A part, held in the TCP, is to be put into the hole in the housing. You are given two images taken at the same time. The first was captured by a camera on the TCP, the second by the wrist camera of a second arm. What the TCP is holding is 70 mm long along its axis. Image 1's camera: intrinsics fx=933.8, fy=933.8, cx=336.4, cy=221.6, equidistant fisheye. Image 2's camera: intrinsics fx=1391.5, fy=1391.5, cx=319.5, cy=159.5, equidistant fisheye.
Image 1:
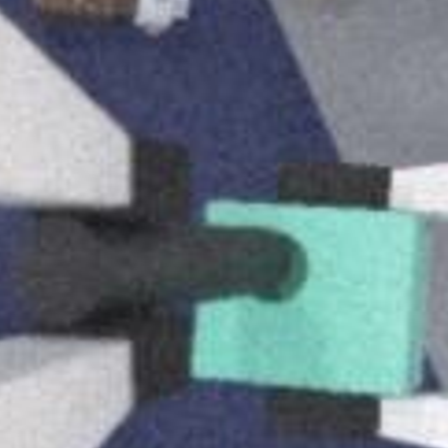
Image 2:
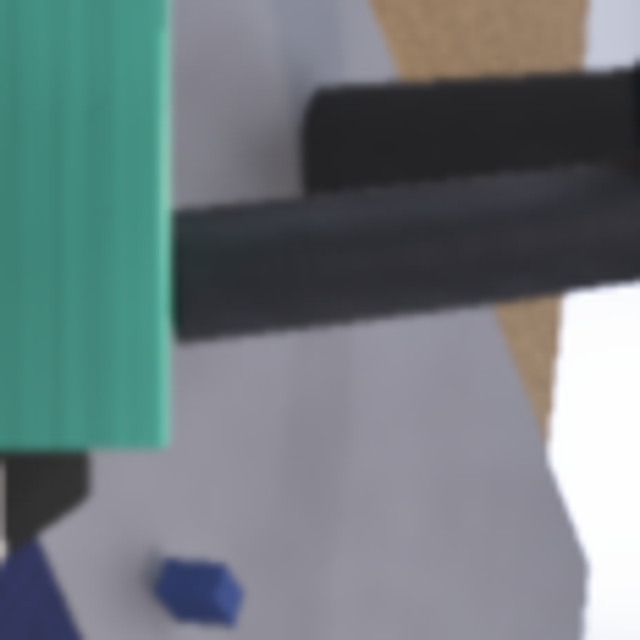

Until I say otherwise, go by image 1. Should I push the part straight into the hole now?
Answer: Not yet. Swing the part's back end 4.3 deg right and 5.8 deg toward the top of the picture, pivoting on its tip. Shift the part 2.0 mm right and 1.2 mm toward the bottom of the picture. Then guide it straight in.

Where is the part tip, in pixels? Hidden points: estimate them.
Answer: (260, 260)

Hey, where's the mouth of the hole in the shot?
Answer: (273, 267)

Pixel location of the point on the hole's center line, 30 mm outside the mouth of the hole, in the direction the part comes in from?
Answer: (226, 251)

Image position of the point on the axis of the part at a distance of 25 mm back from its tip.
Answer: (208, 263)

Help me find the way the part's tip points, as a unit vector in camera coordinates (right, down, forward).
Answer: [0.24, 0.02, 0.97]

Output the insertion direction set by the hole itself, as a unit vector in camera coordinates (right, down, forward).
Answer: [0.17, 0.12, 0.98]

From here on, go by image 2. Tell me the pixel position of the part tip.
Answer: (171, 277)

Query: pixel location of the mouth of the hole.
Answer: (153, 266)

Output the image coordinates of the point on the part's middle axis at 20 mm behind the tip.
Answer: (390, 252)

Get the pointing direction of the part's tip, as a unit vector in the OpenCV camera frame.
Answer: [-0.97, 0.10, -0.22]

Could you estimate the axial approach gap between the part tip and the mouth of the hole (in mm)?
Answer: 1.6 mm

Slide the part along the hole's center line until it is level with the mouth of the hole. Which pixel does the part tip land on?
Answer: (152, 277)

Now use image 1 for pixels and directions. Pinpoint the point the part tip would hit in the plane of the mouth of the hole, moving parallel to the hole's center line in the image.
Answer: (263, 260)

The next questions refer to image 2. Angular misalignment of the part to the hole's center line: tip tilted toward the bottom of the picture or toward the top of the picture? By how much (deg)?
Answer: down, 6.3 deg

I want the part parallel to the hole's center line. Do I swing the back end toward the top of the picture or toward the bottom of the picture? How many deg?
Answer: down, 6.3 deg

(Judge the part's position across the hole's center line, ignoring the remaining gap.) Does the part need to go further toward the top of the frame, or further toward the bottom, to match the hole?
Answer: Further toward the top

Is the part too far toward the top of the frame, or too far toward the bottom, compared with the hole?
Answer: Too far toward the bottom
